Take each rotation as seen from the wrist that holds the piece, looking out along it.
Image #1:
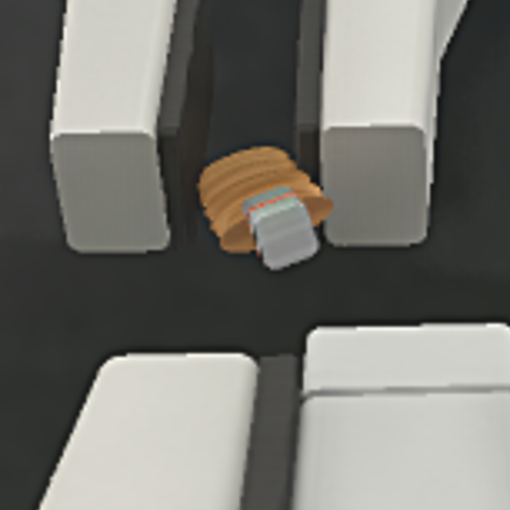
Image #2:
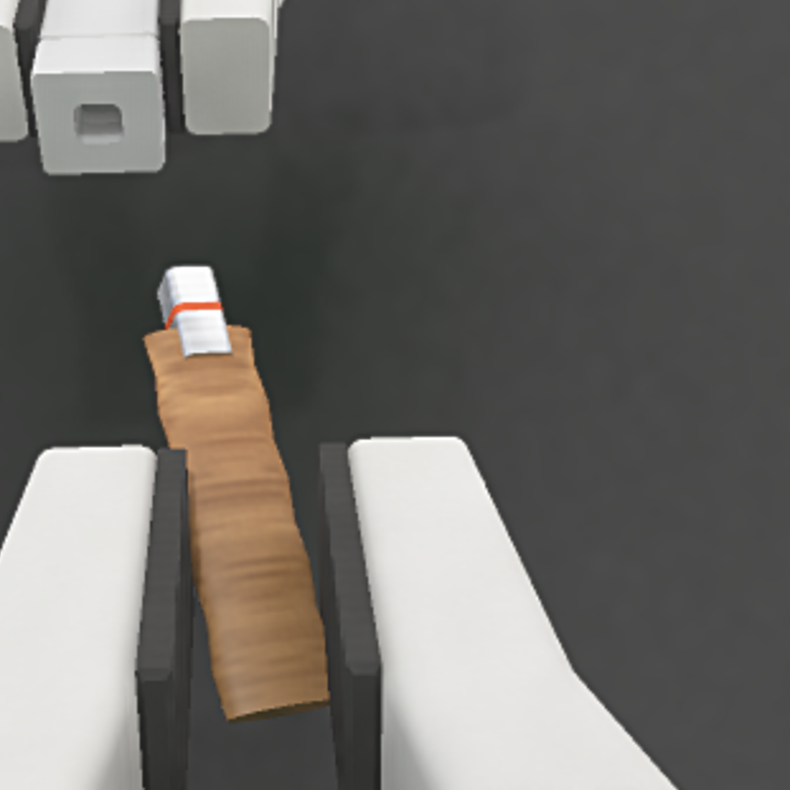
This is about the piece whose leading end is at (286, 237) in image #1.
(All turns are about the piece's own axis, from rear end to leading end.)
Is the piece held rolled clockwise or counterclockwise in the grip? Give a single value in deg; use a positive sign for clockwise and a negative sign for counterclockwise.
17

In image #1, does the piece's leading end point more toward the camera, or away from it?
toward
